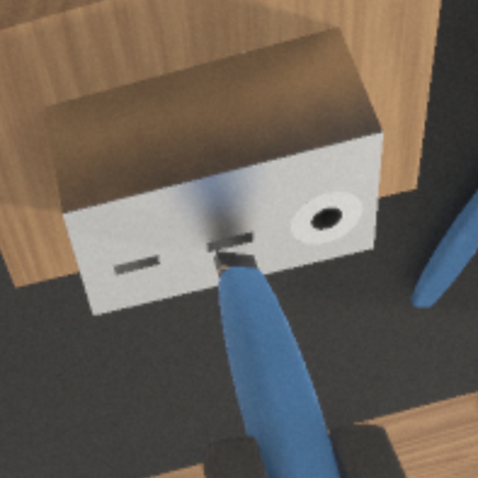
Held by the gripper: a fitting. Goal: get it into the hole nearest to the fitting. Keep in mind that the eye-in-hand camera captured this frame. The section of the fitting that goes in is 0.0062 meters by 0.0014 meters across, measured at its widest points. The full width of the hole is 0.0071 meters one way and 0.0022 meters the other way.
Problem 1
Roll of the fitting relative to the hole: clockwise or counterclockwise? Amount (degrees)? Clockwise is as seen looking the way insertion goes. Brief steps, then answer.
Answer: Across its leading end, its midline runs from (214, 253) to (252, 258)
Matched to the hole, that would run from (213, 260) to (253, 251)
So it's rolled about 27° clockwise
Answer: Clockwise, 27 degrees
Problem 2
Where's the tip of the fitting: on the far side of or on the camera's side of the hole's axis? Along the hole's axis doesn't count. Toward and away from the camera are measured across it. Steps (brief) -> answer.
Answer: Leading end at (233, 256), hole at (230, 242)
Gap along the axis ≈ 1.4 mm
Pushed straight in, it lands at (231, 249)
Its miss has a component of 6.9 px away from the camera
Scale that way ≈ 4.33 px/mm
Offset = 6.9 / 4.33 = 1.6 mm
Answer: Far side
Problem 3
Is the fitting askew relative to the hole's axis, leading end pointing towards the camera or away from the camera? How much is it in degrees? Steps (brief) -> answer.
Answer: If it were straight, the fitting would be seen about 50° from end-on
It's seen about 43° from end-on
Its tail end leans 50 - 43 = 7° towards the camera, so its leading end points away from the camera
Answer: Away, 7 degrees
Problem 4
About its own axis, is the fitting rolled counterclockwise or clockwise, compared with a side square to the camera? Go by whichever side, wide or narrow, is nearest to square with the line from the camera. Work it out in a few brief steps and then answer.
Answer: Across its leading end, its midline runs from (214, 253) to (252, 258)
Square to the camera, that would run from (213, 262) to (253, 249)
So it's rolled about 34° clockwise
Answer: Clockwise
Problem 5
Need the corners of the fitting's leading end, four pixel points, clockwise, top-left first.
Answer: (216, 250), (253, 255), (250, 261), (213, 257)
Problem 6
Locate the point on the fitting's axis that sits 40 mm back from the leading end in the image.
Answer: (295, 461)
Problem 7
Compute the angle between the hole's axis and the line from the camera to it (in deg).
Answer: 49 degrees
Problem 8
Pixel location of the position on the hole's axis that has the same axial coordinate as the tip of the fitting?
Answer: (232, 249)
